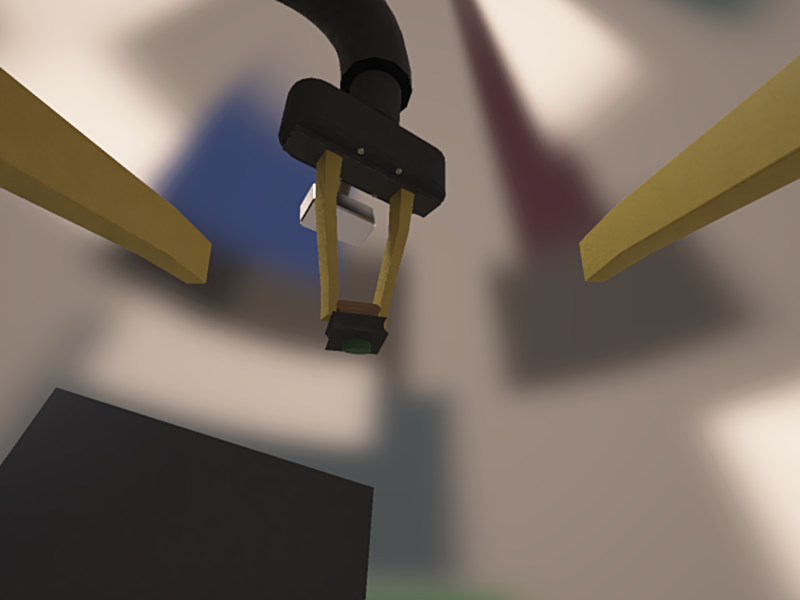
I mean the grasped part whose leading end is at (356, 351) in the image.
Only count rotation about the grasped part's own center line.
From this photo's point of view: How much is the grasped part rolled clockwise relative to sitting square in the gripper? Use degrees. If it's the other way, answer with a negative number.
-16
